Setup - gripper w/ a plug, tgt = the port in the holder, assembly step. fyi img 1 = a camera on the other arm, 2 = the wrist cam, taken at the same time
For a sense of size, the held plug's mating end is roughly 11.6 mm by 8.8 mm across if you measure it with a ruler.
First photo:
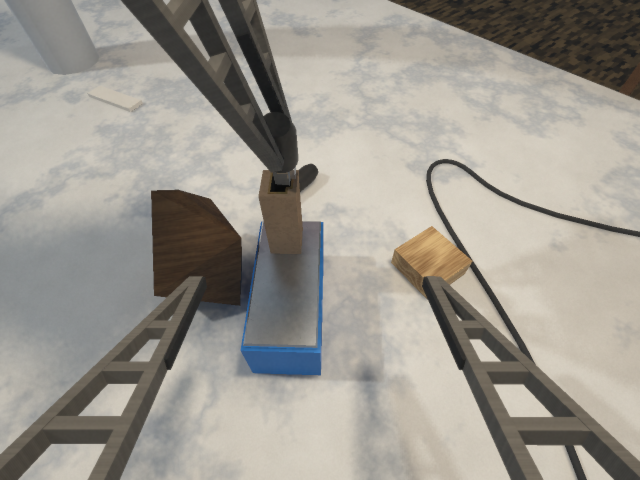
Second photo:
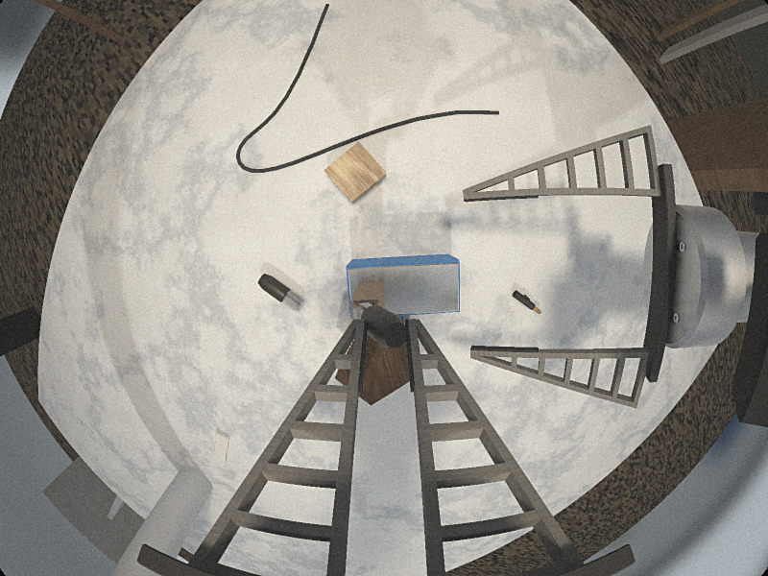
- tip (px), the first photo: [283, 173]
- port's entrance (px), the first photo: [278, 182]
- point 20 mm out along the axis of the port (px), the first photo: [274, 149]
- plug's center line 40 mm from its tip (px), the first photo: [275, 126]
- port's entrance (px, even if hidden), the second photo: [368, 315]
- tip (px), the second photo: [363, 312]
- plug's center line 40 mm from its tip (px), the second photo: [394, 334]
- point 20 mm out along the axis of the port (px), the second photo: [365, 327]
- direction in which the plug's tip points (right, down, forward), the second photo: [-0.38, -0.14, 0.92]
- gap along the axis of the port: 4.3 mm
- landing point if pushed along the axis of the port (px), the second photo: [364, 310]
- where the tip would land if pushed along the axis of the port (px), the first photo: [284, 180]

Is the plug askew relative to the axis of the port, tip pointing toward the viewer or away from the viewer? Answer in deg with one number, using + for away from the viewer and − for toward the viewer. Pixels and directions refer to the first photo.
22.9

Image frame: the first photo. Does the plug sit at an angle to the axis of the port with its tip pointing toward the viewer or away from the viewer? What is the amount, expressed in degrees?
away, 22.9 deg

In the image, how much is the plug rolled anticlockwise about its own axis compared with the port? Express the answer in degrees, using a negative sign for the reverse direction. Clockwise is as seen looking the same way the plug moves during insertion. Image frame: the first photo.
-3.2

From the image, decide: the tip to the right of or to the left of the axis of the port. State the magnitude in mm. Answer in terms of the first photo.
right, 3.0 mm

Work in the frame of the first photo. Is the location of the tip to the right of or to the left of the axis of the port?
right

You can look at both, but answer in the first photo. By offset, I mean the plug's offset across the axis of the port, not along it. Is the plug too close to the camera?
No.

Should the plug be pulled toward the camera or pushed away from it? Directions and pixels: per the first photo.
pulled

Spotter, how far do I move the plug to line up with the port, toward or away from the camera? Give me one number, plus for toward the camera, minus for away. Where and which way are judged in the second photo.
-2.0 mm

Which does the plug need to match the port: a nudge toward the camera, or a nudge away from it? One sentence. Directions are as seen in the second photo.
It needs a nudge away from the camera.

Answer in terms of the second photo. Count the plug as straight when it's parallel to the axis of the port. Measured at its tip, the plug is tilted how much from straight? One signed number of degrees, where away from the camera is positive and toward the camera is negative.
+9.0°

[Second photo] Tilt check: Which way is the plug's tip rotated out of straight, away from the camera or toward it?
The tip is rotated 9.0° away from the camera.
